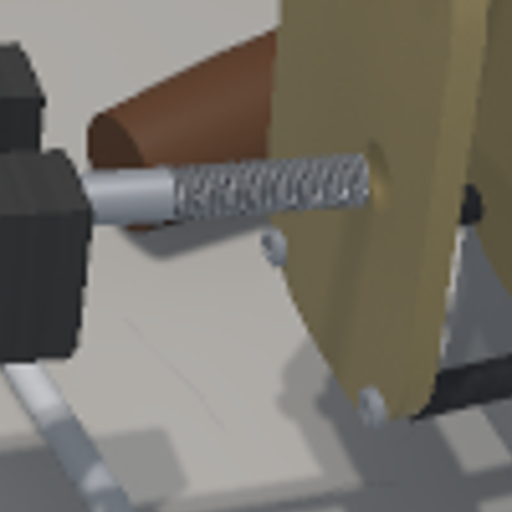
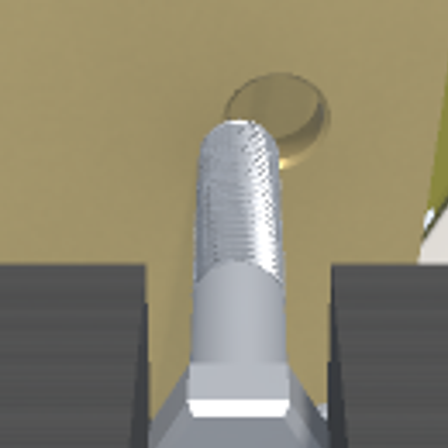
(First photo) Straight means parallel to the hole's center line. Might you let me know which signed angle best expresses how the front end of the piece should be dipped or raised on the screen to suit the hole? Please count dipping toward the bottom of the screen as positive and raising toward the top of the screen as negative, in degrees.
-8°
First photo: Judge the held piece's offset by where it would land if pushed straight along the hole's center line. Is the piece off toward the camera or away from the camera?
away from the camera
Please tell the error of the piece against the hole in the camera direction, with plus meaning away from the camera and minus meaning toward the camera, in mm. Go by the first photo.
+3.7 mm
